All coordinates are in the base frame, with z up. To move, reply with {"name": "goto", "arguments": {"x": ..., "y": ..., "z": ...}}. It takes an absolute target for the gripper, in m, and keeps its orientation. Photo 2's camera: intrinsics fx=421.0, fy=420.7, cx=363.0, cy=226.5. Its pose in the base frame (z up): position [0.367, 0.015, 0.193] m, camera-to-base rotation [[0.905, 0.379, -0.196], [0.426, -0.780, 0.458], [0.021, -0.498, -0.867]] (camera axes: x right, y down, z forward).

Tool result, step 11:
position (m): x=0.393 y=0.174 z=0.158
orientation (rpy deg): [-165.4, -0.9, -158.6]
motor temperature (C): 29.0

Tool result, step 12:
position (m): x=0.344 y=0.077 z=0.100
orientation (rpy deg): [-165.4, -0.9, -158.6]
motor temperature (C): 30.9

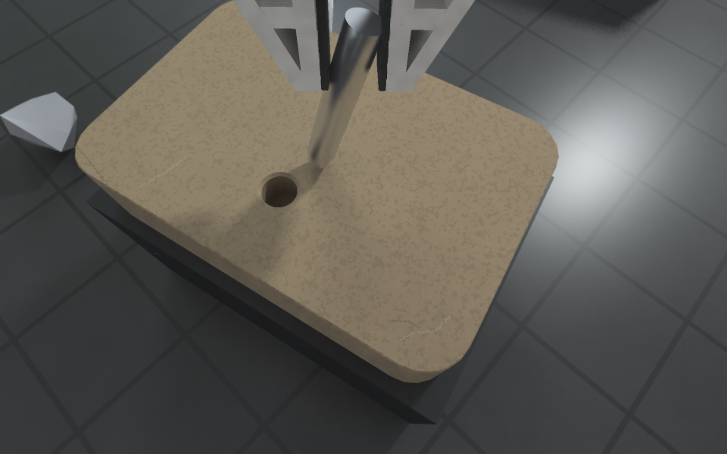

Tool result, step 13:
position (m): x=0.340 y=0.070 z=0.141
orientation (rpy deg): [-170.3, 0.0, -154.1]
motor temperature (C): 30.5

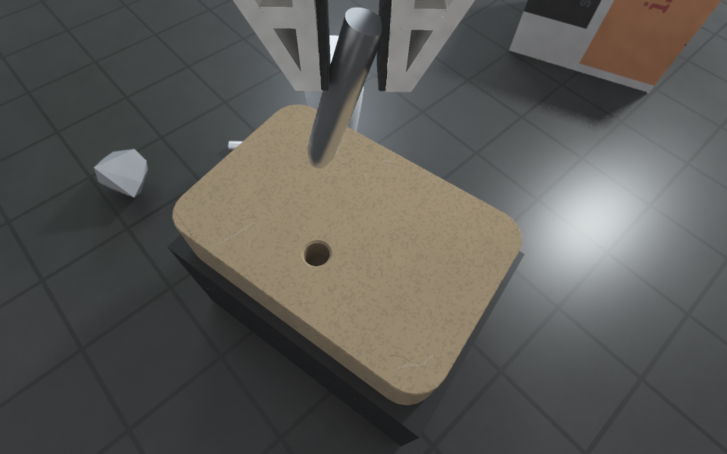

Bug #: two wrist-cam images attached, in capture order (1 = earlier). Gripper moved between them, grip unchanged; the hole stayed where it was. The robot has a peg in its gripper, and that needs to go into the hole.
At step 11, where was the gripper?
x=0.393 y=0.174 z=0.158

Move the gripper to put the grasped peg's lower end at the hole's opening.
{"name": "goto", "arguments": {"x": 0.338, "y": 0.066, "z": 0.099}}

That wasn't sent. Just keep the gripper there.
{"name": "goto", "arguments": {"x": 0.340, "y": 0.070, "z": 0.141}}
